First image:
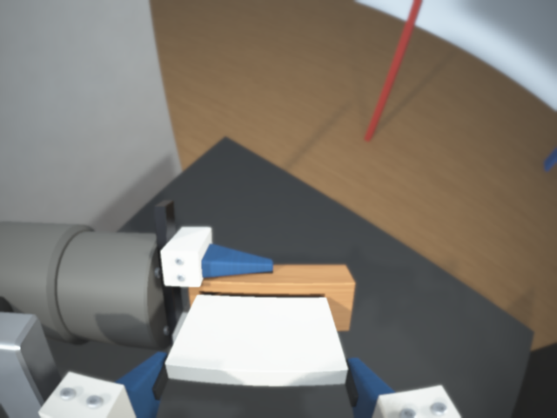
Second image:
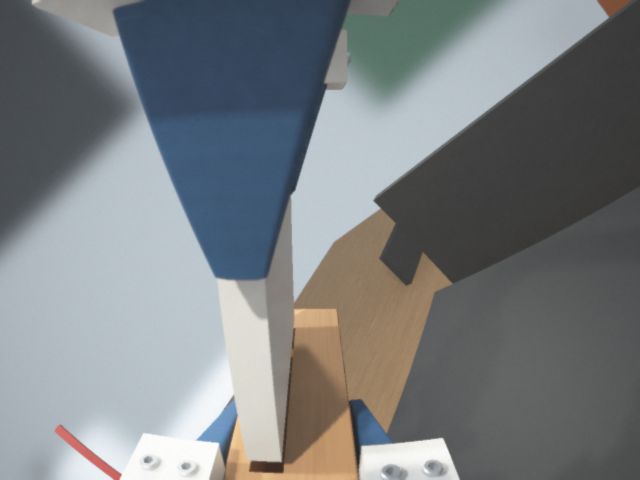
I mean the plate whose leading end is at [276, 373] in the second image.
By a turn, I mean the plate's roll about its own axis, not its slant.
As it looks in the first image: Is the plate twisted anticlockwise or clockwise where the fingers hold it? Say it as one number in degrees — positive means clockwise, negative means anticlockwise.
0
